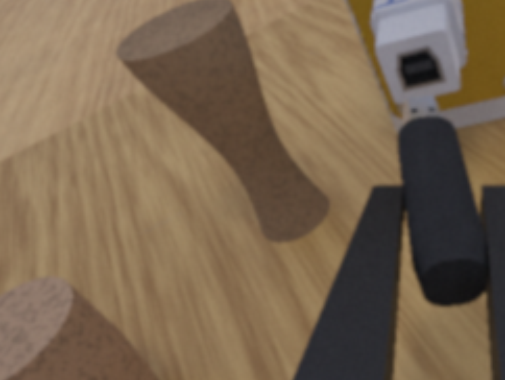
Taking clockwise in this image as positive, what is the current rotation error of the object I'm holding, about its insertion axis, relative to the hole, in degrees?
+14.7°

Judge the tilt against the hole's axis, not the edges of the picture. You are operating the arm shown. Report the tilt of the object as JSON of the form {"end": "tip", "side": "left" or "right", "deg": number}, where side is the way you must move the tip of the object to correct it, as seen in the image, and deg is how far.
{"end": "tip", "side": "right", "deg": 6.9}

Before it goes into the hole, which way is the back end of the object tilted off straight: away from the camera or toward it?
The back end is tilted 2.8° toward the camera.

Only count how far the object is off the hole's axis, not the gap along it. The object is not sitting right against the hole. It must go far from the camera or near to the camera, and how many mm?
Near to the camera, by 4 mm.

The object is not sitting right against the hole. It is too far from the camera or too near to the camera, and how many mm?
Too far from the camera, by 4 mm.
